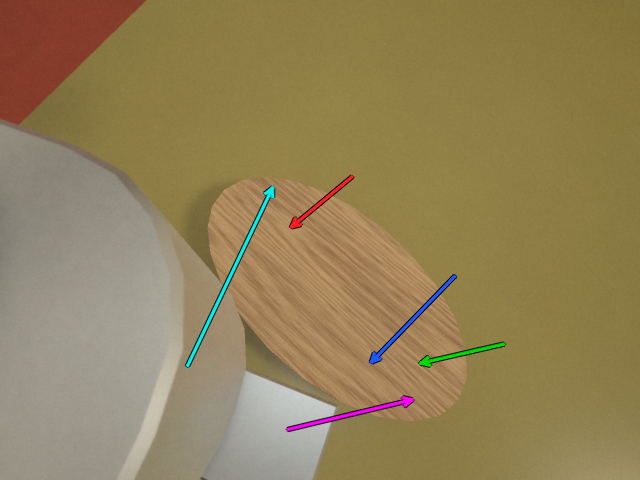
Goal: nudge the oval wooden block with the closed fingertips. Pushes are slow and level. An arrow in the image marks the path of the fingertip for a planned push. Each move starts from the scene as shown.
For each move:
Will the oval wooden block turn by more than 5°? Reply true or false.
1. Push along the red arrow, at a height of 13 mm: true
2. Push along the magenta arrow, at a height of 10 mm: true
